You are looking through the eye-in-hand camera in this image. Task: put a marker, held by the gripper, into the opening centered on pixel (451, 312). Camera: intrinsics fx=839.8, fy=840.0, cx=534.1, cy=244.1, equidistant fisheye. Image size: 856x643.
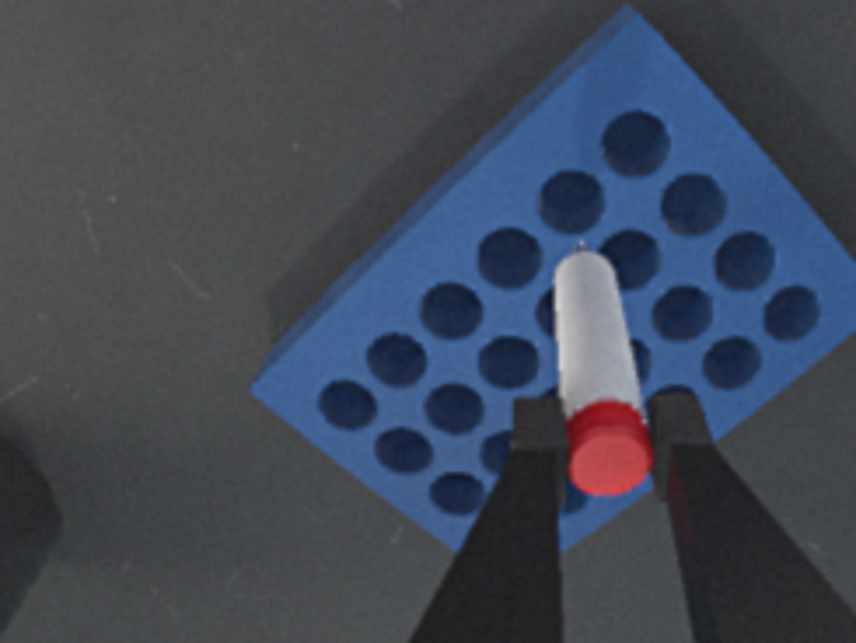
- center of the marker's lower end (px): (579, 244)
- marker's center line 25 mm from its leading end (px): (585, 283)
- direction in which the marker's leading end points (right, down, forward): [0.00, -0.37, 0.93]
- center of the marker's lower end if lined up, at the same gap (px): (448, 330)
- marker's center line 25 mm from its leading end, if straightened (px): (585, 283)
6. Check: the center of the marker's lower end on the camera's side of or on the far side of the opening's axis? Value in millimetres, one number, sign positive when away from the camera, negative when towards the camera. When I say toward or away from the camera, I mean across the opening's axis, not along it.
-27.8
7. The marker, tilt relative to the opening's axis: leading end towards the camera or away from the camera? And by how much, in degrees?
0 degrees
